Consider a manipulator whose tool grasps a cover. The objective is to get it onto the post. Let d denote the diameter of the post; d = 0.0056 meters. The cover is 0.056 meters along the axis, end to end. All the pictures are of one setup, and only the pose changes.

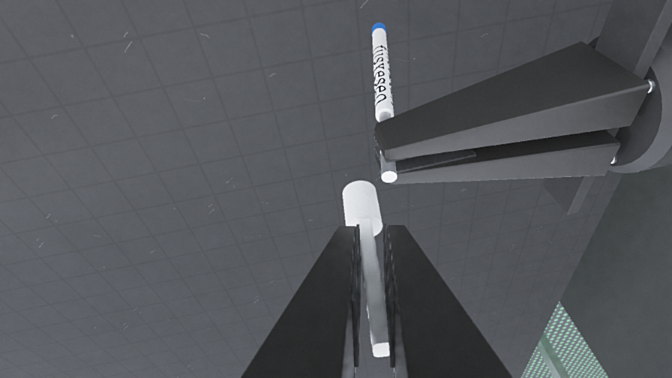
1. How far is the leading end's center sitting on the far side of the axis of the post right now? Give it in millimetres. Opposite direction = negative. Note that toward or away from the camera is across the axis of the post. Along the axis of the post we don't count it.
-4.4
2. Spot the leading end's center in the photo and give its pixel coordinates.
(359, 192)
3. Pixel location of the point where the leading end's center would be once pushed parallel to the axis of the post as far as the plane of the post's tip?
(359, 169)

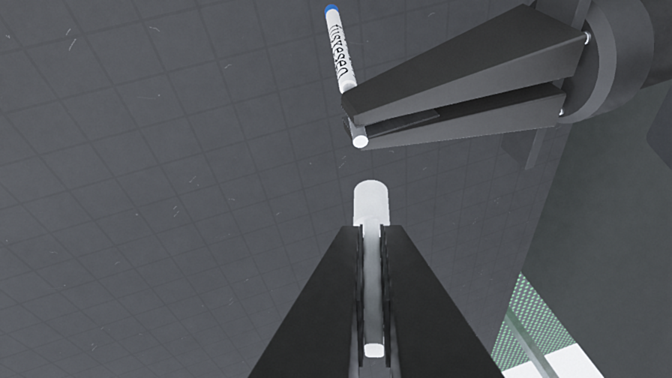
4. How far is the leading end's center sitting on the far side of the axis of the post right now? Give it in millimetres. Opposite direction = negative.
3.0
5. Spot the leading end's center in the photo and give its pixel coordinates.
(370, 191)
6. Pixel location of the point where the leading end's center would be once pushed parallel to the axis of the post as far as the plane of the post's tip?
(361, 147)

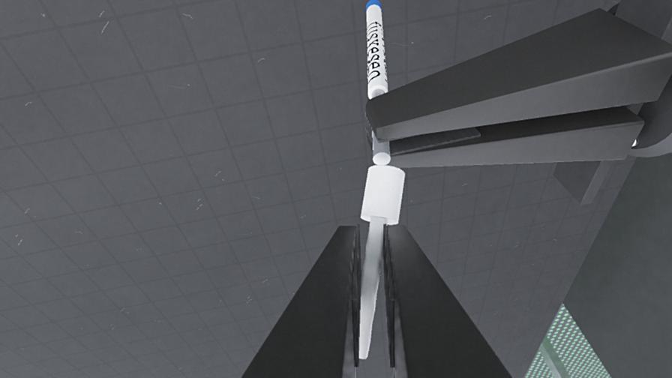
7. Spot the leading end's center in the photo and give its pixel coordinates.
(386, 171)
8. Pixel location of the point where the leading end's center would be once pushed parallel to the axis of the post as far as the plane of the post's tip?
(385, 158)

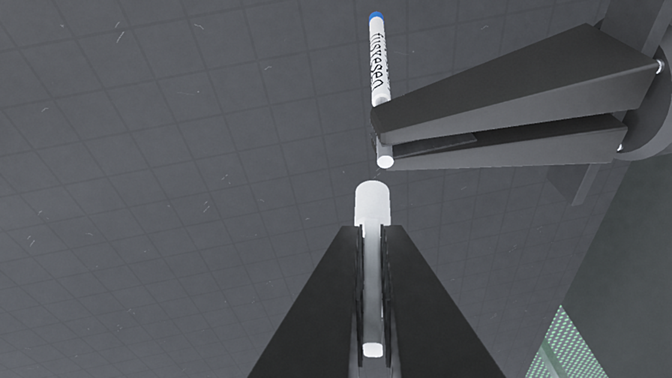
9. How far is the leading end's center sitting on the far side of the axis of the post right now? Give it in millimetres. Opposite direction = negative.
4.9
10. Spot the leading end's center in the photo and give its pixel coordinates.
(372, 192)
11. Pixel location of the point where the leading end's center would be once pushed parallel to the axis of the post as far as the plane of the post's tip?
(371, 172)
